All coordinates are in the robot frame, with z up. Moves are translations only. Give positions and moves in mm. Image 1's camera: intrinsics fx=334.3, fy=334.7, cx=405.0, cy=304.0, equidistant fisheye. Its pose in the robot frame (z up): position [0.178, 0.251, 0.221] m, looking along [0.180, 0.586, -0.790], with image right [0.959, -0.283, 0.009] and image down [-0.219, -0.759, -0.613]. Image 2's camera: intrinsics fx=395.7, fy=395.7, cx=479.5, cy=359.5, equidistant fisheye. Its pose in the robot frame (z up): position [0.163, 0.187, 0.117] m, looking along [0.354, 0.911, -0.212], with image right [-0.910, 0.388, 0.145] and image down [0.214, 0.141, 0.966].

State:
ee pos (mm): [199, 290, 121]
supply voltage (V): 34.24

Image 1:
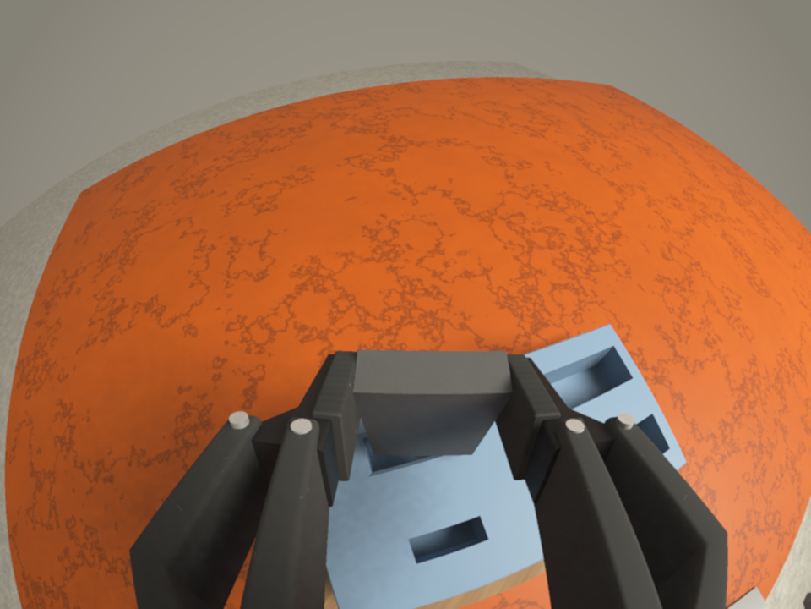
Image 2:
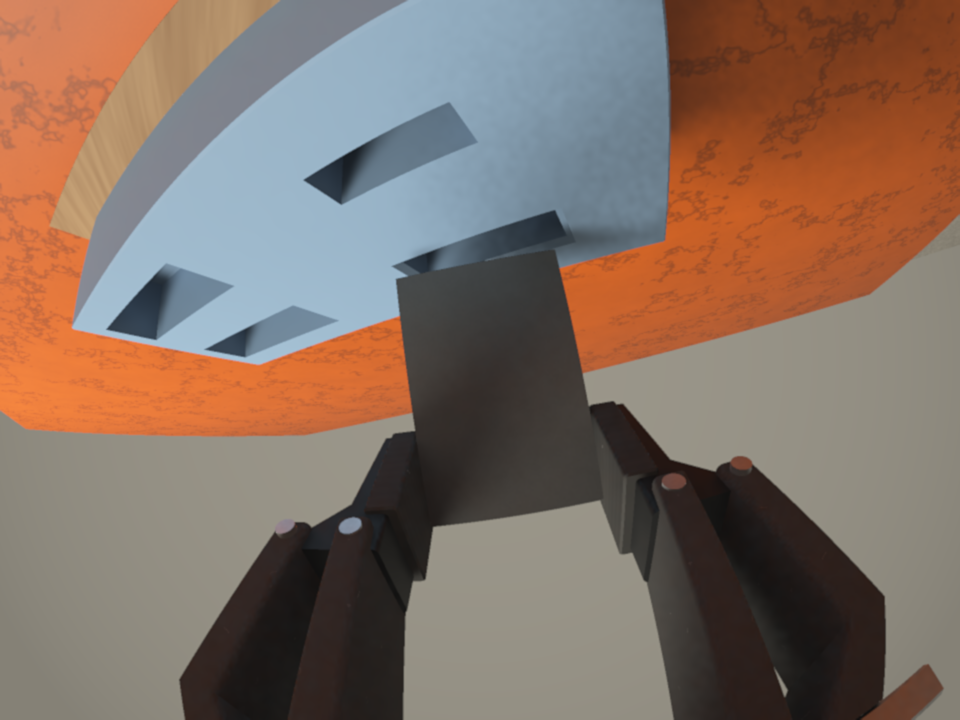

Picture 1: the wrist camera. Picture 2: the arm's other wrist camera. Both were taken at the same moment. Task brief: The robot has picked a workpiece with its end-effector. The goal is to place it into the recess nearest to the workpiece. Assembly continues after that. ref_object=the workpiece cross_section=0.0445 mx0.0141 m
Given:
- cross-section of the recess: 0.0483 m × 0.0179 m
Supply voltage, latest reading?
34.24 V
